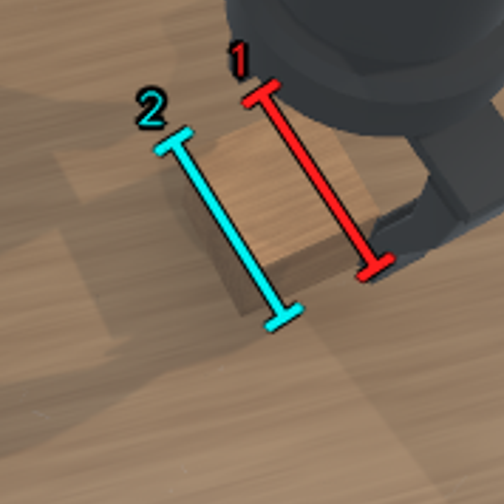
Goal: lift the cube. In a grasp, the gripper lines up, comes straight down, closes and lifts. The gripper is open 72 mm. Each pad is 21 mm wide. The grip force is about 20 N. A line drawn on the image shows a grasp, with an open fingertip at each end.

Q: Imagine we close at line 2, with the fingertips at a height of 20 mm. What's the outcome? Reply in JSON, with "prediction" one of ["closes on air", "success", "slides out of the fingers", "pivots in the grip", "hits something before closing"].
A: {"prediction": "success"}
